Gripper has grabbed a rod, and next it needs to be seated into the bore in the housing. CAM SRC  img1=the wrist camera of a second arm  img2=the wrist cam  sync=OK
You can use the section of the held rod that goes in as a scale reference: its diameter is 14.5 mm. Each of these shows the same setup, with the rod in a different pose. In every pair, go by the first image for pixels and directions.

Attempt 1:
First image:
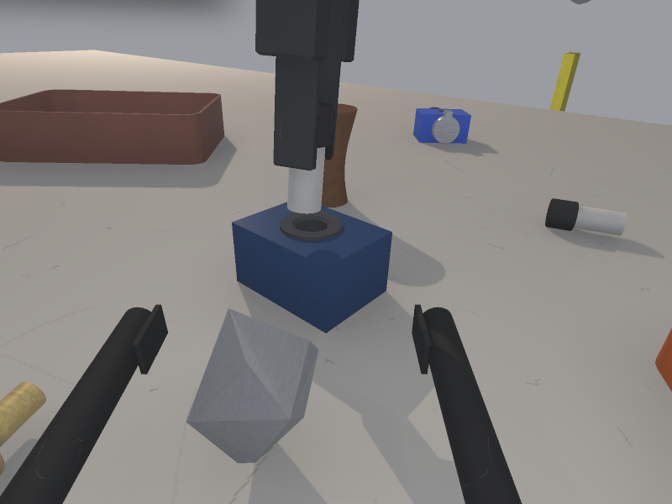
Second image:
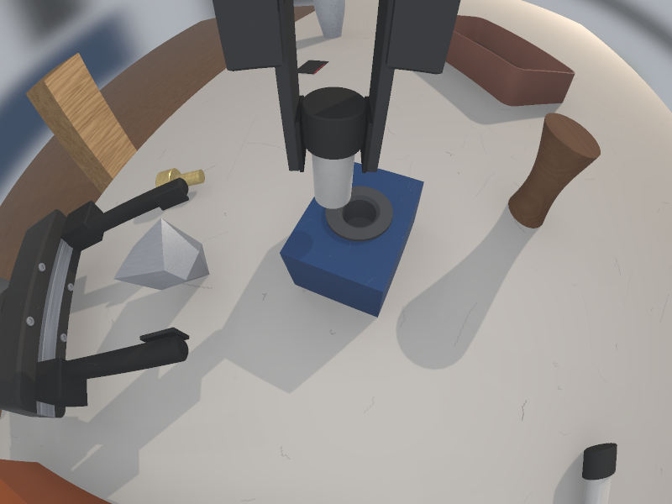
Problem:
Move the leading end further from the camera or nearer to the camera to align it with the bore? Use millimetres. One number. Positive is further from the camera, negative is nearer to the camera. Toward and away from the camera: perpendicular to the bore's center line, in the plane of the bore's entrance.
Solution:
9.9

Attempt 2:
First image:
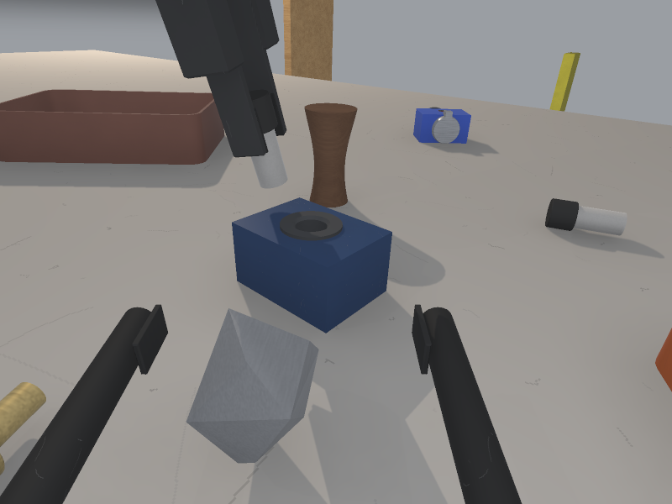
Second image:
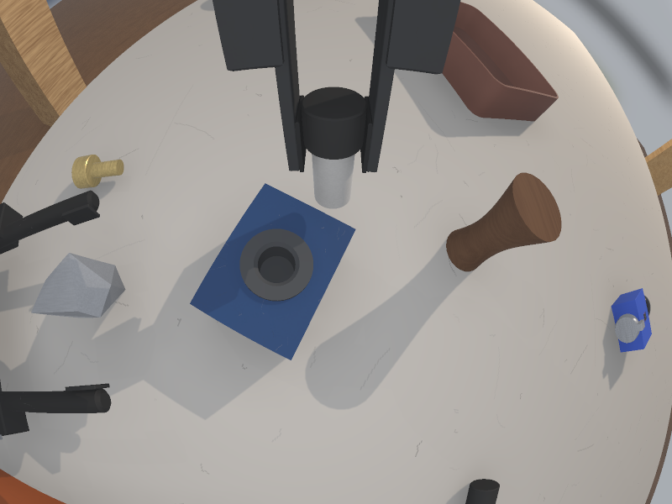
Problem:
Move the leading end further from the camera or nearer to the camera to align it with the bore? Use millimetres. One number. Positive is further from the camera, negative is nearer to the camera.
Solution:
-28.4

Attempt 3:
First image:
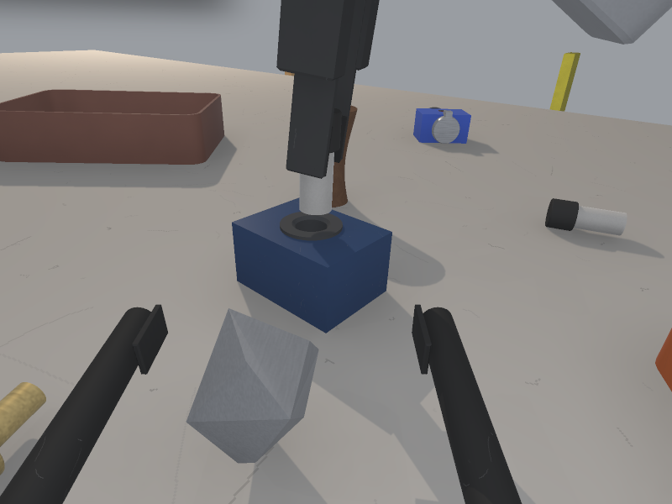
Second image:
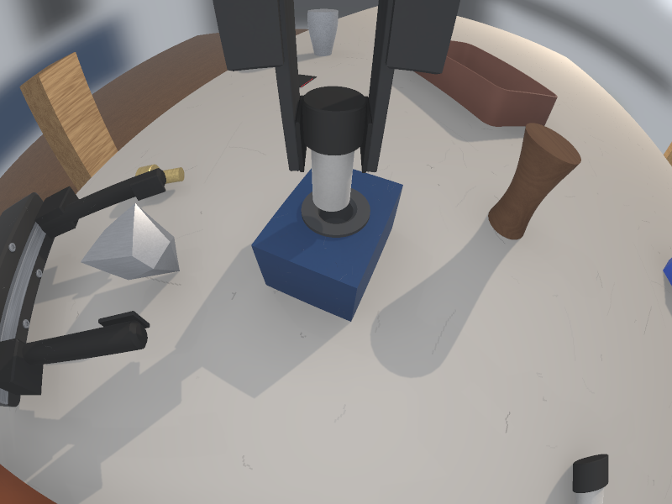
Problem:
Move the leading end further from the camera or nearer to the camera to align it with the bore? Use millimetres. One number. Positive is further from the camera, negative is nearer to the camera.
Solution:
2.6
